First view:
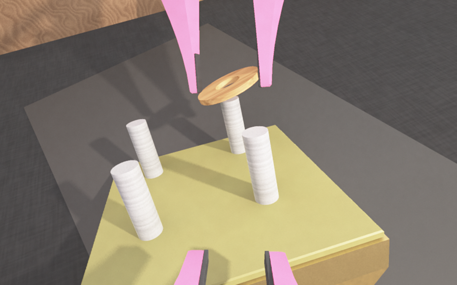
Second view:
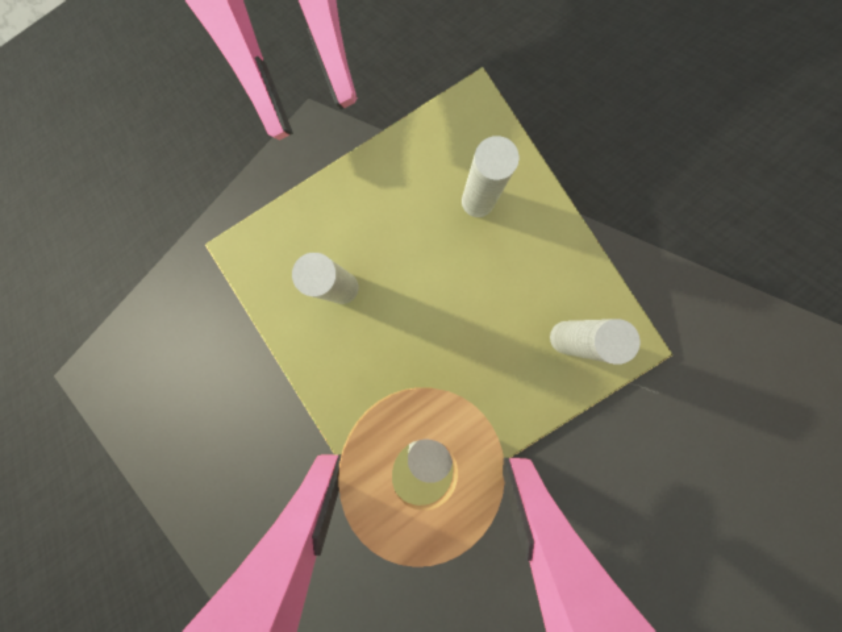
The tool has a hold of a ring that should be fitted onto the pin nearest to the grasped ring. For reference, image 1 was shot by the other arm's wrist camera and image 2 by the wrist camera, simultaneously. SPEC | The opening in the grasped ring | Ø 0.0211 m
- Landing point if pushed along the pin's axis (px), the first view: (232, 98)
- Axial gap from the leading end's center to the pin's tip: 9.0 mm
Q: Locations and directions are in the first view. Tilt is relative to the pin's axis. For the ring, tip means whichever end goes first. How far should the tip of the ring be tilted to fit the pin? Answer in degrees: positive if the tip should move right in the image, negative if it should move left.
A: -14.1°
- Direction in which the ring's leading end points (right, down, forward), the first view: [0.43, 0.80, 0.41]
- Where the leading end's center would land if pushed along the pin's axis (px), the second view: (422, 461)
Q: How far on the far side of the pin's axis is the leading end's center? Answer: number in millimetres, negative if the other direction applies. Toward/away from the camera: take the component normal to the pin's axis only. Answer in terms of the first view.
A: -0.8
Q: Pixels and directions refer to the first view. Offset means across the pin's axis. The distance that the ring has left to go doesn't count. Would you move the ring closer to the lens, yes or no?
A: No
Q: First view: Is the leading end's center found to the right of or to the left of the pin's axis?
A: Right
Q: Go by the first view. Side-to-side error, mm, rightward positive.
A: 2.6 mm
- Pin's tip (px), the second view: (430, 460)
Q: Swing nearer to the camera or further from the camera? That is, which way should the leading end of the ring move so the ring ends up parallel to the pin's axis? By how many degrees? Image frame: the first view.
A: 1.1° nearer
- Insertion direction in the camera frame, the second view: [0.02, 0.03, 1.00]
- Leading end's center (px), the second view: (422, 470)
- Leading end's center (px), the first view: (230, 87)
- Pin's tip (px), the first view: (229, 98)
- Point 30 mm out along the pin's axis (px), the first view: (221, 62)
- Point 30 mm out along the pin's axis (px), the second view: (431, 498)
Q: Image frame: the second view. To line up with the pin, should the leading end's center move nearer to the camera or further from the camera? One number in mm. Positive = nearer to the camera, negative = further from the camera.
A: 0.3
